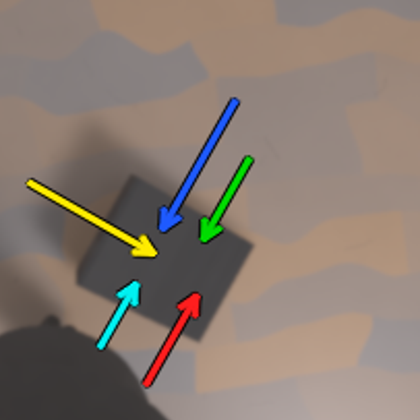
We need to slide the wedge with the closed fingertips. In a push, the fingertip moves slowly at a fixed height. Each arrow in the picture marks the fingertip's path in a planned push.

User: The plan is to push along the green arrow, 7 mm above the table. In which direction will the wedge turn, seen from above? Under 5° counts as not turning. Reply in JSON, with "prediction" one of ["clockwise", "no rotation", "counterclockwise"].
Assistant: {"prediction": "clockwise"}
